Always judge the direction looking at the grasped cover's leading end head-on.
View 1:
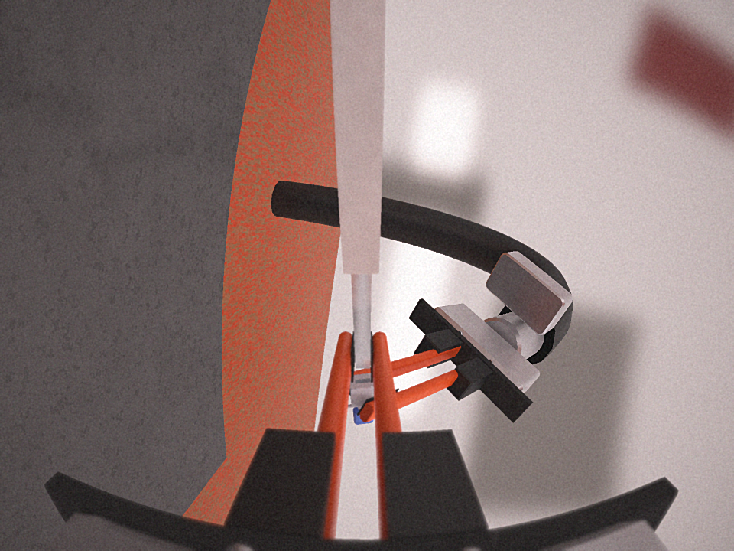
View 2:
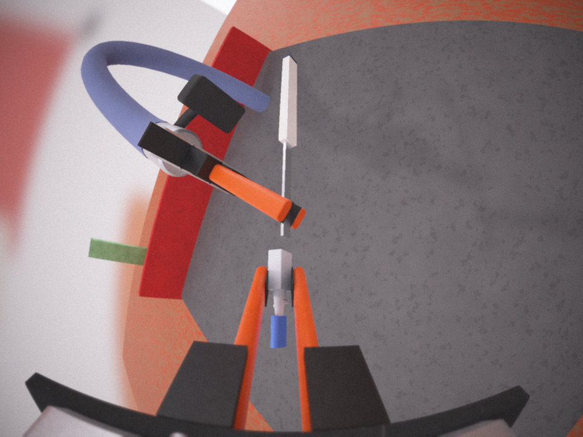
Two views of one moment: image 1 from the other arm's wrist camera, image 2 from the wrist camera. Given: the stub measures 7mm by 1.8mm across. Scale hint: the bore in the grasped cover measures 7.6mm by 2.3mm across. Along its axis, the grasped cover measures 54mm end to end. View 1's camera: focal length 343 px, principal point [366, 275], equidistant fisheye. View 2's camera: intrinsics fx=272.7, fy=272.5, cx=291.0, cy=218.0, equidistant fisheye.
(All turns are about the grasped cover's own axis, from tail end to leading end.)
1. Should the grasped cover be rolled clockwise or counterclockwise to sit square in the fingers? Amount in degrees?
27.8° counterclockwise
